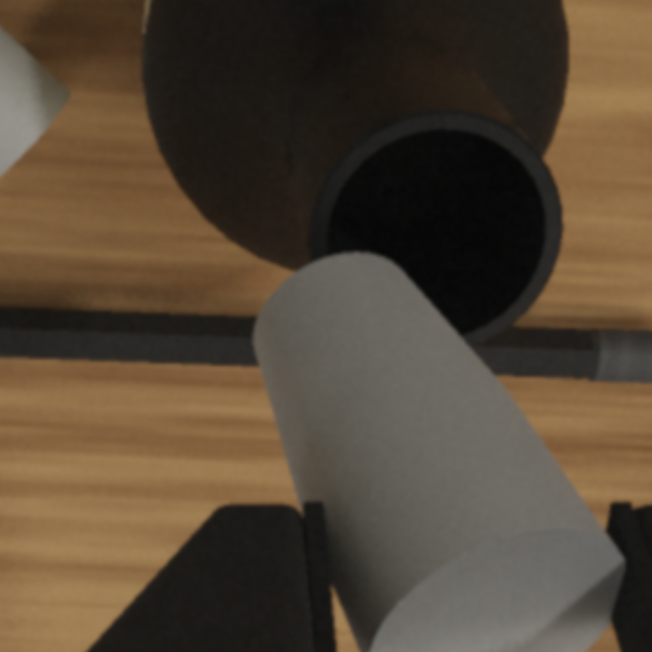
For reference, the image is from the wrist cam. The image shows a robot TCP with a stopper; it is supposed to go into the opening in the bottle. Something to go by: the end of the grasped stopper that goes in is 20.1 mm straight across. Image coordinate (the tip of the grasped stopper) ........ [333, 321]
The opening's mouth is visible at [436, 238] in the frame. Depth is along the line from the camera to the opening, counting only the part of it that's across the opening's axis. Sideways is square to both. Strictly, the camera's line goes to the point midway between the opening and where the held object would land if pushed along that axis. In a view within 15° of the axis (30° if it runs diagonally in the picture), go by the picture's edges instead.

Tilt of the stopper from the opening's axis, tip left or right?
Left
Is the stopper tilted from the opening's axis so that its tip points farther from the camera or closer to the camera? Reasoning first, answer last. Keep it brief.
Tip at [333, 321]
30 mm back along its center line: [461, 556]
If it were straight, that would be at [370, 464]
The difference has a component of 133.7 px farther from the camera
At about 11.26 px/mm, that's 133.7 / 11.26 = 11.9 mm
Its rear end leans asin(11.9 / 30) = 23° that way, so its tip points closer to the camera
Final answer: Closer
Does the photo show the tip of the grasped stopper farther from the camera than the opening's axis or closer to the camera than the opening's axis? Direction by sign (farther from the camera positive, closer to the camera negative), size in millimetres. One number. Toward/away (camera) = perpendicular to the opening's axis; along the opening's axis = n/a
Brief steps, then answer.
Tip at [333, 321], opening at [436, 238]
Gap along the axis ≈ 6.5 mm
Pushed straight in, it lands at [327, 297]
Its miss has a component of 16.2 px farther from the camera
Scale that way ≈ 9.85 px/mm
Offset = 16.2 / 9.85 = 1.6 mm
Final answer: 1.6
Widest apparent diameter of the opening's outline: 224 px
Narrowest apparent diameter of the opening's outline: 205 px
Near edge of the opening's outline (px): [401, 137]
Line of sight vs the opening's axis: 20 degrees
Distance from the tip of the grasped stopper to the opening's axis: 11.7 mm
